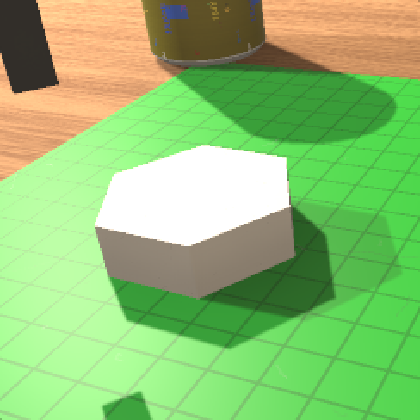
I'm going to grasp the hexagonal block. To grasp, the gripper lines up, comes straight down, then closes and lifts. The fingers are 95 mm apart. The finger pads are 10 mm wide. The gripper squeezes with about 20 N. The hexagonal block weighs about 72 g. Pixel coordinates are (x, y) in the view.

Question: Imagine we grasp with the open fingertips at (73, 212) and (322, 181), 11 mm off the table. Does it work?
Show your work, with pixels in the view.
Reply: Way in: clear.
The fingers overlap it by 10 mm from their tips.
Width at the pads: 66 mm
Once gripped, the pads press on it head-on.
Weight: about 72 g
Center of mass: (201, 214), 13 mm horizontally from the middle of where it's gripped
The pads can hold that.
Answer: Yes
